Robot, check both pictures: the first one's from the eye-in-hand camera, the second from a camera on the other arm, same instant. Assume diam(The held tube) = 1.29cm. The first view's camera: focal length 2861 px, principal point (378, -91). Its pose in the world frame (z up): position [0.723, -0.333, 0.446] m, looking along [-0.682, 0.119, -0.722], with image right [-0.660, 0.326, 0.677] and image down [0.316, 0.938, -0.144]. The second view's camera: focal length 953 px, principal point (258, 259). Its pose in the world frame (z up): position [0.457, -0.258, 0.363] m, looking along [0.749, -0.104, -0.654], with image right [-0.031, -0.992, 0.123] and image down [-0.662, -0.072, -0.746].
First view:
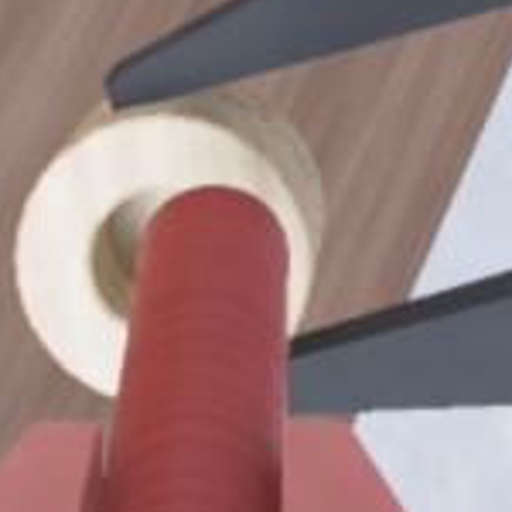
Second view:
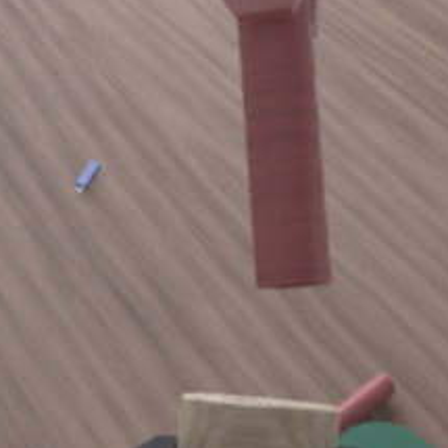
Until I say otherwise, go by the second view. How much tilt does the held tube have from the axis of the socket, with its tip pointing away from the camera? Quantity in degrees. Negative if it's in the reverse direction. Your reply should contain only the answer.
1.2
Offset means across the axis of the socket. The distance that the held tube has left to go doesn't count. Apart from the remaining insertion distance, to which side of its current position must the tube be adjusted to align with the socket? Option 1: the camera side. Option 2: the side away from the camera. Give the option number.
2
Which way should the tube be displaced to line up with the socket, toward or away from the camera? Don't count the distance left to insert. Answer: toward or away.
away
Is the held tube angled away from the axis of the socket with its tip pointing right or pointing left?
right
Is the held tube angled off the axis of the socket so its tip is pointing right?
yes
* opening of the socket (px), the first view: (163, 262)
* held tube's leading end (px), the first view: (214, 254)
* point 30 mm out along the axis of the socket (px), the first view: (124, 345)
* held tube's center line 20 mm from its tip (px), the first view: (206, 349)
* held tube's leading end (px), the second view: (294, 285)
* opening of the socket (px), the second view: (261, 401)
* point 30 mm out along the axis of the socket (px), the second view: (276, 231)
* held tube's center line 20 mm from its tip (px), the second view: (285, 168)
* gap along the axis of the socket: 20.0 mm
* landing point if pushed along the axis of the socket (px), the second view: (283, 405)
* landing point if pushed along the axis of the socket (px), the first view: (233, 205)
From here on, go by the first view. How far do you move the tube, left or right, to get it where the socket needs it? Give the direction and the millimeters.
6.6 mm left
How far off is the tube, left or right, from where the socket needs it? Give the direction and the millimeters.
6.6 mm right
